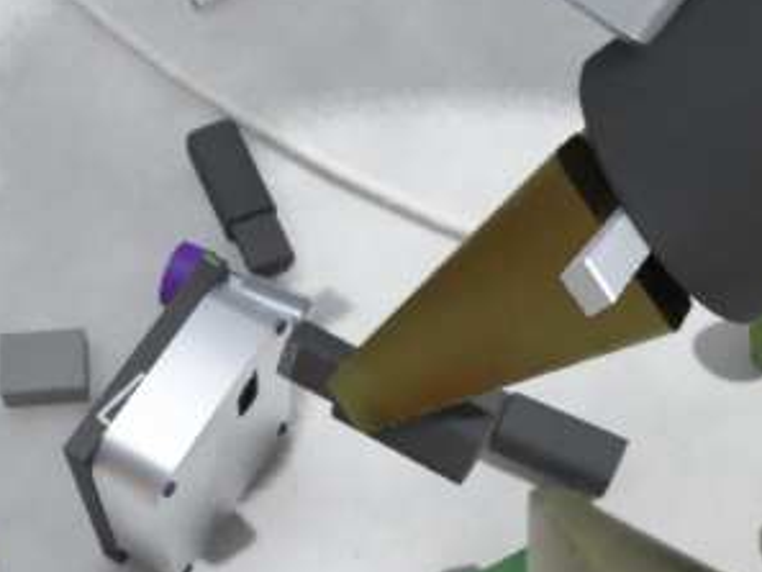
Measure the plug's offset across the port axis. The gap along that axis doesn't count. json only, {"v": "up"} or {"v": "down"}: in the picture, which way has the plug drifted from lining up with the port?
{"v": "up"}
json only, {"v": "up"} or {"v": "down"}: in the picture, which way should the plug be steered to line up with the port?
{"v": "down"}
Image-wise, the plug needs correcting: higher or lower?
Lower
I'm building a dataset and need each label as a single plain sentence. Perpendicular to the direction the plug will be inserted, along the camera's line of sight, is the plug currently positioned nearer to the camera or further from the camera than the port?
It is positioned nearer to the camera.
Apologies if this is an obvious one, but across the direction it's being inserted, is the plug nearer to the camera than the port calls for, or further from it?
nearer
